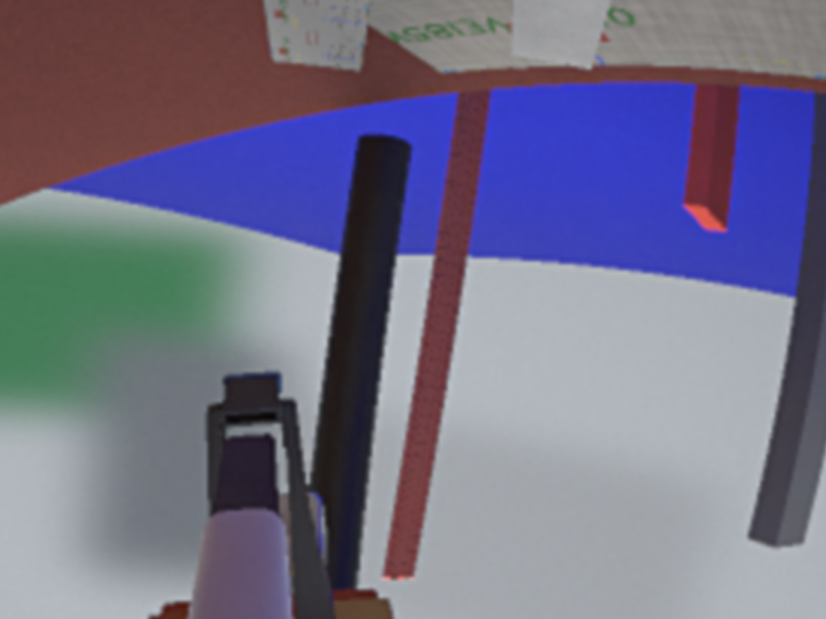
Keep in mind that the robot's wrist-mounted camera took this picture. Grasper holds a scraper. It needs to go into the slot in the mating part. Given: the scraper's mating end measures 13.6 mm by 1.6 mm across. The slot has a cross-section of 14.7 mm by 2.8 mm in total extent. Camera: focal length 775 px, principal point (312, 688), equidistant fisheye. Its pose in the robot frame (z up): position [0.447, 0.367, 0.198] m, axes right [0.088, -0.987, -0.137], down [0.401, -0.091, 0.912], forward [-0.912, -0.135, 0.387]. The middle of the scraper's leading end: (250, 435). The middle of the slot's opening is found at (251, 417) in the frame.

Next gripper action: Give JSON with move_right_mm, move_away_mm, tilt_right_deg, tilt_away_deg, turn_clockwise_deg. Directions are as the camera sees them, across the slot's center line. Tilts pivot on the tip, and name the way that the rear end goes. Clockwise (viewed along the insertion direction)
{"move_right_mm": 0.0, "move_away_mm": 0.0, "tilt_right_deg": 0, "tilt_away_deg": 0, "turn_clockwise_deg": 0}

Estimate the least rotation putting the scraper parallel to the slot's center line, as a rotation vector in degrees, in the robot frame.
[0, 0, 0]

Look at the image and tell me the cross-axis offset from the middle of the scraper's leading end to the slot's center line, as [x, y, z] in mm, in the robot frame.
[0.0, 0.0, 0.0]

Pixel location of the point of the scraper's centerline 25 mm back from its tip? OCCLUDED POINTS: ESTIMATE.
(248, 464)

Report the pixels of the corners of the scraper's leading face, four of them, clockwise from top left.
(229, 436), (270, 433), (270, 435), (230, 438)

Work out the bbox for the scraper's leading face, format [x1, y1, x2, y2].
[229, 433, 270, 438]

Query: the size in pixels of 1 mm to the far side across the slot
3.3

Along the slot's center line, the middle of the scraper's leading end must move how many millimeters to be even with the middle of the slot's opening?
Can't tell exactly at this size: roughly 5 to 29 mm. A closer look would settle it.

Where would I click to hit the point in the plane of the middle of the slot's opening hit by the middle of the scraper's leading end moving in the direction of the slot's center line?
(251, 417)

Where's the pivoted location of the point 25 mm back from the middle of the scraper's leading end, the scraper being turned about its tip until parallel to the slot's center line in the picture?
(248, 465)
